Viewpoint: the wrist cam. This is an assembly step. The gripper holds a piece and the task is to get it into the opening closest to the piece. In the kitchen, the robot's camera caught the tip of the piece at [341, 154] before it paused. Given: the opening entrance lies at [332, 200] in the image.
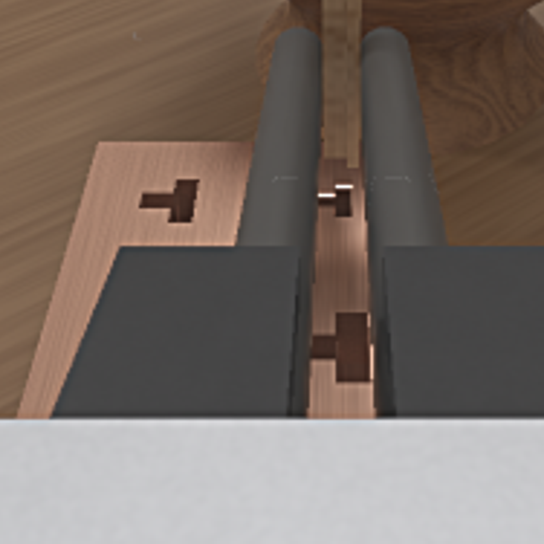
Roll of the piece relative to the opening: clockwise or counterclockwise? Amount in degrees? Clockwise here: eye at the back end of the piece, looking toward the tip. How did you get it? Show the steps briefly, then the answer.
Across its tip, its midline runs from [323, 154] to [358, 154]
Matched to the opening, that would run from [323, 154] to [358, 154]
So it's rolled about 0°
=> 0°

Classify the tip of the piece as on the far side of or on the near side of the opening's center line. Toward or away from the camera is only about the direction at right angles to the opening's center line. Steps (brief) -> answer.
Tip at [341, 154], opening at [332, 200]
Gap along the axis ≈ 9.4 mm
Pushed straight in, it lands at [341, 187]
Its miss has a component of 13.2 px to the far side
Scale that way ≈ 3.58 px/mm
Offset = 13.2 / 3.58 = 3.7 mm
=> Far side
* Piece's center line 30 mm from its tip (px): [341, 39]
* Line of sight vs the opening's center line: 43°
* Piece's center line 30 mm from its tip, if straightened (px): [341, 39]
